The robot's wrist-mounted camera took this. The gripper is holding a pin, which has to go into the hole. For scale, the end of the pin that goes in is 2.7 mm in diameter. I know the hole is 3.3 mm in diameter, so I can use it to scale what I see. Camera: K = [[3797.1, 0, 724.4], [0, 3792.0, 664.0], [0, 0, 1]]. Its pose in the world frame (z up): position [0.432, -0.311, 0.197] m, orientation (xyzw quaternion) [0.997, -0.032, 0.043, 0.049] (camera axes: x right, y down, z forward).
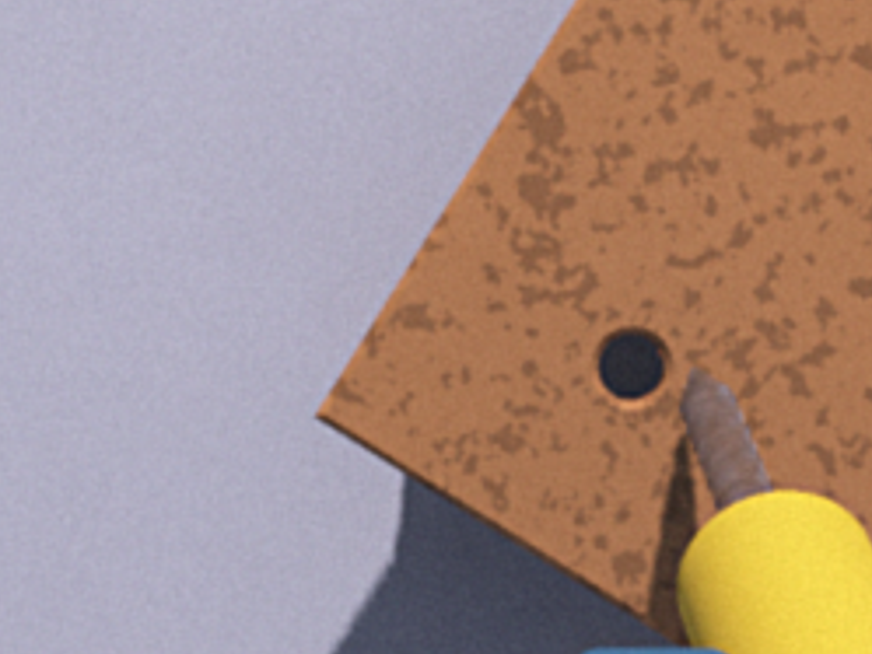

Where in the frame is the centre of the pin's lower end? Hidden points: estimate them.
(694, 370)

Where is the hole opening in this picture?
(632, 367)

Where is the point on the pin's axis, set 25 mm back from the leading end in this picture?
(791, 617)

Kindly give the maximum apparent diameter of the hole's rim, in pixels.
68 px

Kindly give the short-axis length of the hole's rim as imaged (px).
68 px

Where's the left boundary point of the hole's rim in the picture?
(598, 367)

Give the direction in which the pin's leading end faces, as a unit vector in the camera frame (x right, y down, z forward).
[-0.17, -0.48, 0.86]

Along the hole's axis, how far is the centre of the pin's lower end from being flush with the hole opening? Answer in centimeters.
Hard to tell when looking along the axis: about 0 to 0.9 cm. A side view would settle it.

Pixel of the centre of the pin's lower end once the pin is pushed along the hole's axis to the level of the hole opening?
(690, 369)

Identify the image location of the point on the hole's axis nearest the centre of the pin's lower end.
(635, 368)

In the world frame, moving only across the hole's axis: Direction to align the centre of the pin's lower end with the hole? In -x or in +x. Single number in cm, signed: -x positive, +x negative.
+0.3

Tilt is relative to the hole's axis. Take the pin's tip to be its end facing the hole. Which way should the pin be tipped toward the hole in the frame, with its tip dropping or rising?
dropping

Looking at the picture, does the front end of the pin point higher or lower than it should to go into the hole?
higher

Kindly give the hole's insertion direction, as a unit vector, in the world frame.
[0.00, 0.00, -1.00]

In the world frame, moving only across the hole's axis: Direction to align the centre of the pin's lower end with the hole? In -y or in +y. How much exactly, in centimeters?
0.0 cm

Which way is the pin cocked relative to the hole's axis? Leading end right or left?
left

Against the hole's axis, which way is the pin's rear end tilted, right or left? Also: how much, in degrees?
right, 5 degrees

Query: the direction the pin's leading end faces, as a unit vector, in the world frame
[-0.07, 0.40, -0.91]

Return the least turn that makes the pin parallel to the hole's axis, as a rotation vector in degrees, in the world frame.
[-24, -4, 0]
